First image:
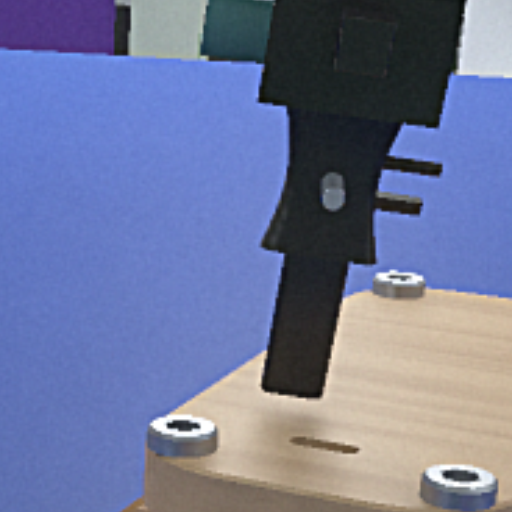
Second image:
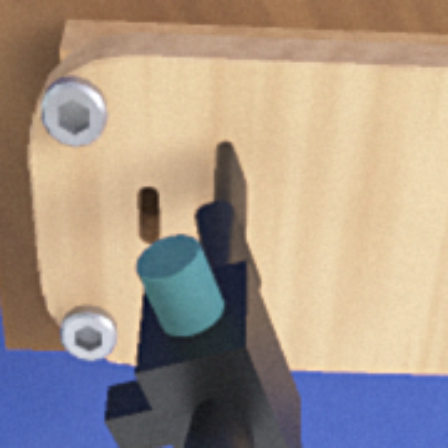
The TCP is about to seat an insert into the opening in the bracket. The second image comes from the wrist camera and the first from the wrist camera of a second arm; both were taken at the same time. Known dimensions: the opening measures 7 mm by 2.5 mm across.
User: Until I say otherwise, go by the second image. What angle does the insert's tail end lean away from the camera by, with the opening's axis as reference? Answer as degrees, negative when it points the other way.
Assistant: 6.4
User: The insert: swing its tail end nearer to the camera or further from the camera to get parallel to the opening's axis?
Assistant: Nearer
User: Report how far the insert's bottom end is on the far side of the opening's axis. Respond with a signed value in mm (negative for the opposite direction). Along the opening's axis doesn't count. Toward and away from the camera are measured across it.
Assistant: -7.2
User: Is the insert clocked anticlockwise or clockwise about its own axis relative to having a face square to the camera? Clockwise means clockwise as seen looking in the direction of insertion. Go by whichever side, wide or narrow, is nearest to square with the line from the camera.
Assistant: Anticlockwise
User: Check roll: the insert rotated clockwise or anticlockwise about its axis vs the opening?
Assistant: Anticlockwise
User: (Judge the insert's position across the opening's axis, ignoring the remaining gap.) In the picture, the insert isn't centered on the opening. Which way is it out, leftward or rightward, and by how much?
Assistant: Rightward, 8.8 mm
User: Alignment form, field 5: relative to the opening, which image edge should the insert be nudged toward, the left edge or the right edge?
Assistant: Left edge
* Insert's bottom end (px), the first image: [291, 393]
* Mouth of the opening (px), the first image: [324, 445]
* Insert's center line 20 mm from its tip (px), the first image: [328, 199]
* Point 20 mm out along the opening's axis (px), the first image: [344, 237]
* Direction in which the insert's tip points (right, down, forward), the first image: [-0.12, 0.86, 0.49]
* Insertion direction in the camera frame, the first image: [-0.03, 0.90, 0.44]
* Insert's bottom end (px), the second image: [232, 166]
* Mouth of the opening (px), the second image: [148, 215]
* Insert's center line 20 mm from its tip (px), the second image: [227, 284]
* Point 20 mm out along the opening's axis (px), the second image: [139, 314]
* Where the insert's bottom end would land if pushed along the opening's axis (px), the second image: [231, 159]
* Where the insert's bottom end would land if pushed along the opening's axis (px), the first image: [289, 408]
